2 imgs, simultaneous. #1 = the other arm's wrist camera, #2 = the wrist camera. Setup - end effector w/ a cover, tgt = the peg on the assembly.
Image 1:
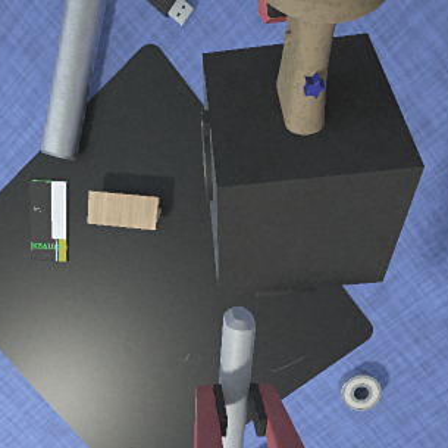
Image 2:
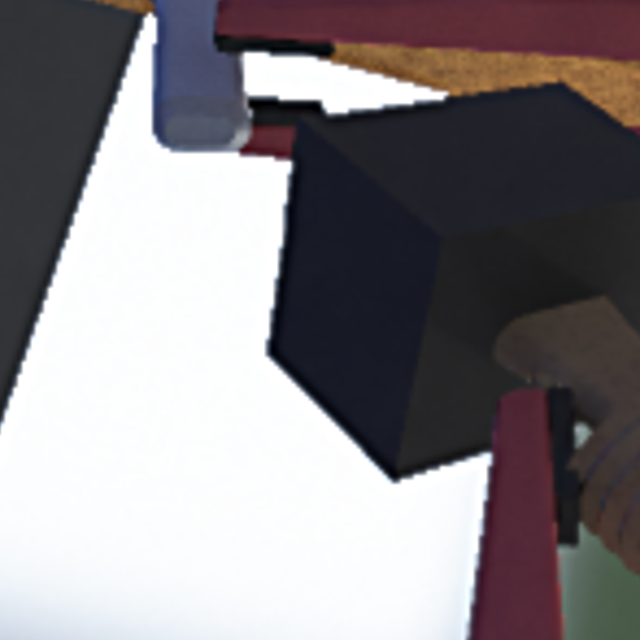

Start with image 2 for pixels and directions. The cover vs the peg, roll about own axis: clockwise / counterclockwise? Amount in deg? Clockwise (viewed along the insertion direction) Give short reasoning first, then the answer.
Across its leading end, its midline runs from (343, 208) to (360, 111)
Matched to the peg, that would run from (345, 207) to (359, 111)
So it's rolled about 1° clockwise
Answer: clockwise, 1°
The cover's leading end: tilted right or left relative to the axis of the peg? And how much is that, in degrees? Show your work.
Leading end at (351, 160)
30 mm back along its center line: (528, 308)
If it were straight, that would be at (385, 285)
The difference has a component of 144.8 px right
At about 11.06 px/mm, that's 144.8 / 11.06 = 13.1 mm
Its back end leans asin(13.1 / 30) = 26° that way, so its leading end points left
Answer: left, 26°
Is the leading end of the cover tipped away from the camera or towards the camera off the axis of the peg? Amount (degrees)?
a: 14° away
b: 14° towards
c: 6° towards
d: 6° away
b
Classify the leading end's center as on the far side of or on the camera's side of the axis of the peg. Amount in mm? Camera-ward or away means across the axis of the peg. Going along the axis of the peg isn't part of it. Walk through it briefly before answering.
Image 2: leading end at (351, 160), peg at (201, 131)
Image 1: leading end at (280, 263), peg at (240, 313)
Let g be the gap along the axis, d the offset away from image 2's camera, and s the offset to the right in image 2
s ≈ 15.6 mm
In image 2 it looks 3.3 mm out along the axis: 0.35 g + 0.93 d - 0.12 s = 3.3
In image 1 it looks 10.2 mm out along the axis: 0.91 g - 0.16 d - 0.39 s = 10.2
Solving: g = 17.7 mm, d = -1.1 mm
Answer: camera's side, 1.1 mm
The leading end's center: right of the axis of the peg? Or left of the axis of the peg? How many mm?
right, 15.6 mm
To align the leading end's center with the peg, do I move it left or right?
left
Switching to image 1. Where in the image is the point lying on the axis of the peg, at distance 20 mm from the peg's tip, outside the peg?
(247, 229)
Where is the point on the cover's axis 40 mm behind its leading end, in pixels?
(304, 59)
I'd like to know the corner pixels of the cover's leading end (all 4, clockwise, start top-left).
(246, 236), (303, 231), (317, 293), (255, 298)
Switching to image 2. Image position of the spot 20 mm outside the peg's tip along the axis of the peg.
(203, 199)
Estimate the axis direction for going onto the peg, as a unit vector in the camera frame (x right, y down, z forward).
[-0.20, -0.43, 0.88]
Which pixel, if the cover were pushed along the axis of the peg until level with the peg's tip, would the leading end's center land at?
(336, 103)
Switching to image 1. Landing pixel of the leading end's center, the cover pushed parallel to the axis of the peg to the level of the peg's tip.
(270, 343)
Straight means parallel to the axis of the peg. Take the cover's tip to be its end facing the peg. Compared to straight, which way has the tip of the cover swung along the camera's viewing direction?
Away from the camera
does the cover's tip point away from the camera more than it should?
yes
